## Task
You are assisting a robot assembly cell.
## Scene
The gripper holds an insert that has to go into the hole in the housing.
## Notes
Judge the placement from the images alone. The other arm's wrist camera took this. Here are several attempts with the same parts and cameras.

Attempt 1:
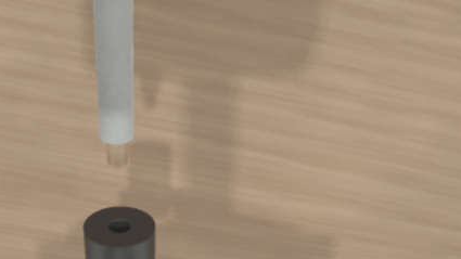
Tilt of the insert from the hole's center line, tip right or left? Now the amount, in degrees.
0°
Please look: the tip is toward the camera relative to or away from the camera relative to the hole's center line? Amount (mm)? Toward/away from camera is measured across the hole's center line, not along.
0.0 mm
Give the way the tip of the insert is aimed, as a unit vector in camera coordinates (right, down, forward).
[0.01, 0.78, 0.62]

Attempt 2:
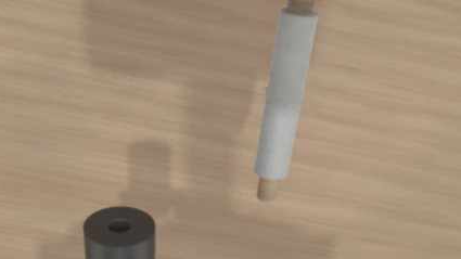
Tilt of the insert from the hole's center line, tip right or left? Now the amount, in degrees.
left, 3°
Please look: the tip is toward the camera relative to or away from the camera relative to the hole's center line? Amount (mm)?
away, 4.3 mm
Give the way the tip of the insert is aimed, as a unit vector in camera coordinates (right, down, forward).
[-0.05, 0.82, 0.56]

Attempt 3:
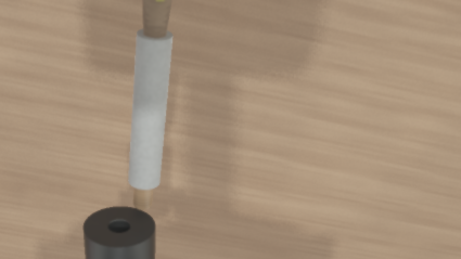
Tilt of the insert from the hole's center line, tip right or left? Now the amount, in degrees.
left, 4°
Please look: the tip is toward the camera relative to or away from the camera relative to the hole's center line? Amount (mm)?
away, 5.9 mm
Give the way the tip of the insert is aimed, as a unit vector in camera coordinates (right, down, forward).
[-0.05, 0.78, 0.62]

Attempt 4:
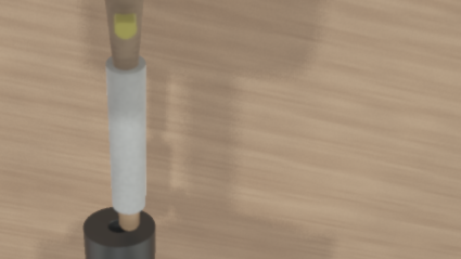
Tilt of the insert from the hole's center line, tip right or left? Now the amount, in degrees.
0°
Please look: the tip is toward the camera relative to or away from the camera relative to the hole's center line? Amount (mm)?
toward, 2.0 mm
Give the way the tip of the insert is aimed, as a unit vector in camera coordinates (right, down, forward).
[0.01, 0.67, 0.75]

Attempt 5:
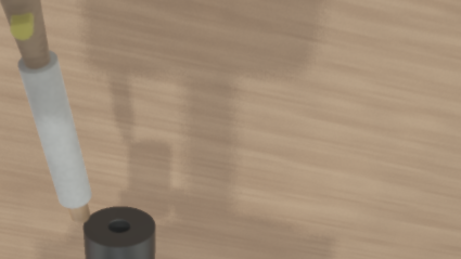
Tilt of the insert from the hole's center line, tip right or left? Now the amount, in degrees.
right, 8°
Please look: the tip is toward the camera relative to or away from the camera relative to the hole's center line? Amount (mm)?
toward, 1.0 mm
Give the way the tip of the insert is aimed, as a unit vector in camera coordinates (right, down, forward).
[0.13, 0.62, 0.77]

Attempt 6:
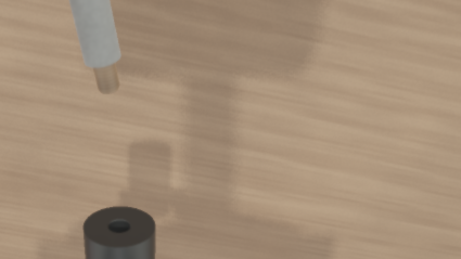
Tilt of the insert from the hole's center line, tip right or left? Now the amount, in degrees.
right, 10°
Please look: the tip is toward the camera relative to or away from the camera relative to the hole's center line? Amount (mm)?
away, 0.5 mm
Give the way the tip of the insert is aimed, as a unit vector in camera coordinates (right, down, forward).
[0.18, 0.73, 0.66]
